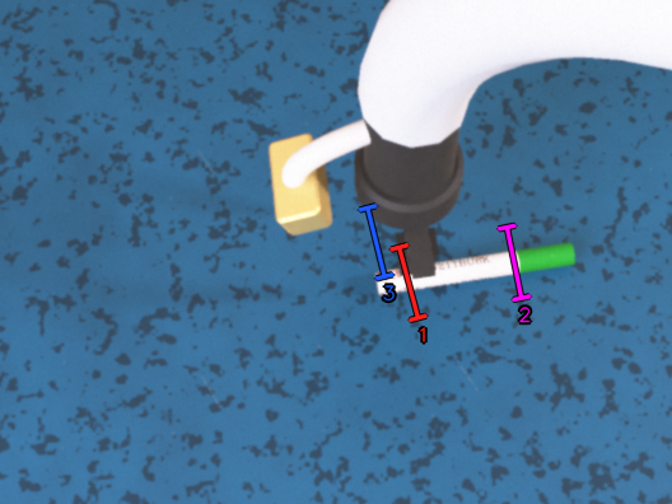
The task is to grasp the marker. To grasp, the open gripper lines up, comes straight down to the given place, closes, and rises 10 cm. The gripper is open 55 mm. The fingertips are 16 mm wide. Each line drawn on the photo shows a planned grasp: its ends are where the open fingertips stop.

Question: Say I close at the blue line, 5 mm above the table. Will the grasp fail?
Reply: Yes
